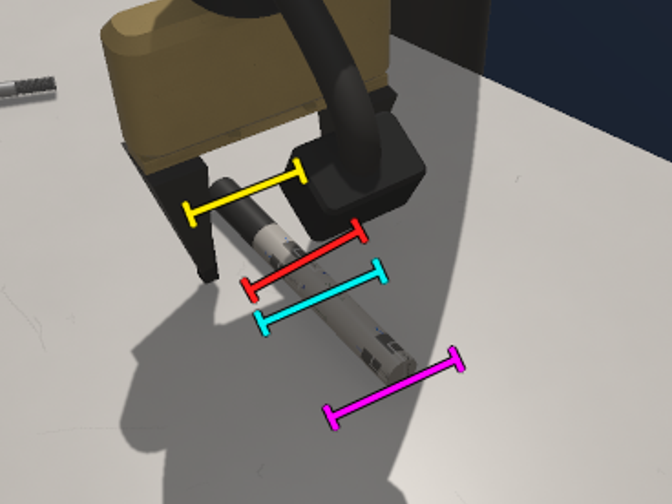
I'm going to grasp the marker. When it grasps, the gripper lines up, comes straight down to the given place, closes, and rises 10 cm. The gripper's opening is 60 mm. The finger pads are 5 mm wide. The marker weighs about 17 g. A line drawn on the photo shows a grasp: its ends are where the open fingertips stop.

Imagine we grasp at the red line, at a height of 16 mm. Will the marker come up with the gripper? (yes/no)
no
